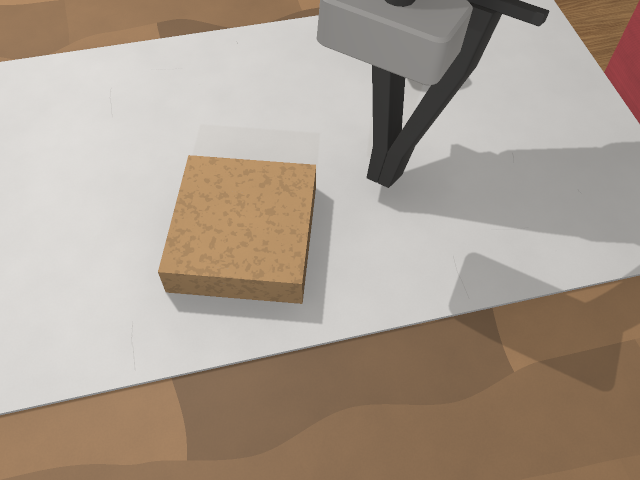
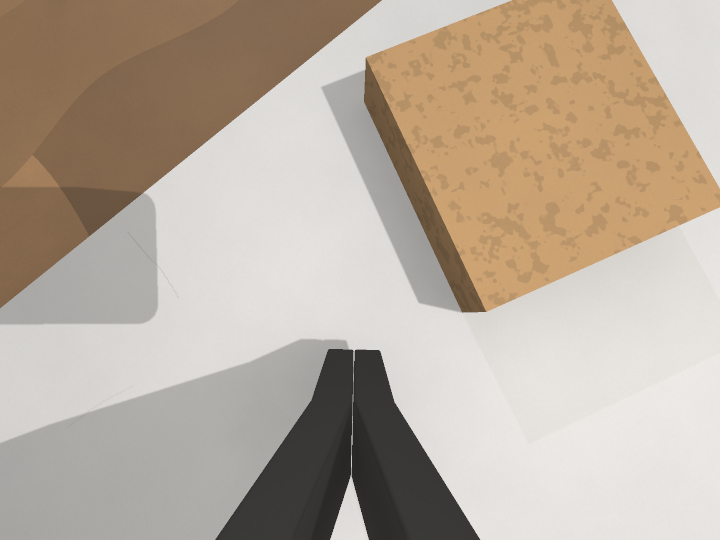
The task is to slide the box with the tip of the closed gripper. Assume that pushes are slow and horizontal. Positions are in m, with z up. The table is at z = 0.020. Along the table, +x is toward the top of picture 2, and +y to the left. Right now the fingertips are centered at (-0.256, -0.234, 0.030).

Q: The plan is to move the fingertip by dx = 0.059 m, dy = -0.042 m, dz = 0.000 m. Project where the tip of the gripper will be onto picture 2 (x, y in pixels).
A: (489, 189)

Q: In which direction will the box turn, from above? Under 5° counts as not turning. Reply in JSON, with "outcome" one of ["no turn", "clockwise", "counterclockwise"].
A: {"outcome": "no turn"}
